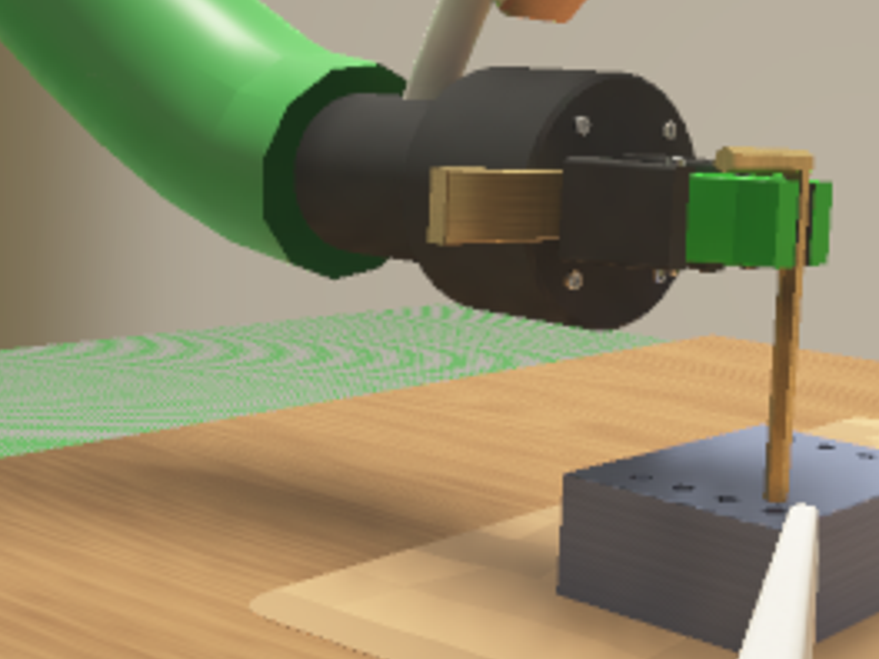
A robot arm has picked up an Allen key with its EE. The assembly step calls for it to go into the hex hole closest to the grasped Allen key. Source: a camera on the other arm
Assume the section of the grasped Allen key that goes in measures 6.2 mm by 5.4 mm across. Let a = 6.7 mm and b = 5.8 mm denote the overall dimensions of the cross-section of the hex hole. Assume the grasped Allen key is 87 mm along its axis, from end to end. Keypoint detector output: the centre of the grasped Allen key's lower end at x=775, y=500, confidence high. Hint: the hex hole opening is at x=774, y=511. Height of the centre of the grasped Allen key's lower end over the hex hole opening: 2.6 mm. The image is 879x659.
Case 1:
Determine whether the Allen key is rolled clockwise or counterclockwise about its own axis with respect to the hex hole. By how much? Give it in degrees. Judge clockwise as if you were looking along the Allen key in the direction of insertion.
Can't tell exactly from this view: somewhere between 49° clockwise and 13° counterclockwise. I'd look again from closer, or from another side.

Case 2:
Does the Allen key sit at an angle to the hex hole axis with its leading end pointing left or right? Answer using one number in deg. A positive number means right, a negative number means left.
0

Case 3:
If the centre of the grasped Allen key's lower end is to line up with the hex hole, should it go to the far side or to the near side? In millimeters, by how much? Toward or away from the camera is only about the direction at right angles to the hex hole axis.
Hard to tell from this view: probably between 9.0 mm to the near side and 4.0 mm to the far side. I'd look again from closer, or from another side.

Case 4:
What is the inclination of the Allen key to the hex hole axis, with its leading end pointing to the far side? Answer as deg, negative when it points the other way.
0
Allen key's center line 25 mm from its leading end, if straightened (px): x=781, y=401
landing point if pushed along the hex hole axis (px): x=774, y=511
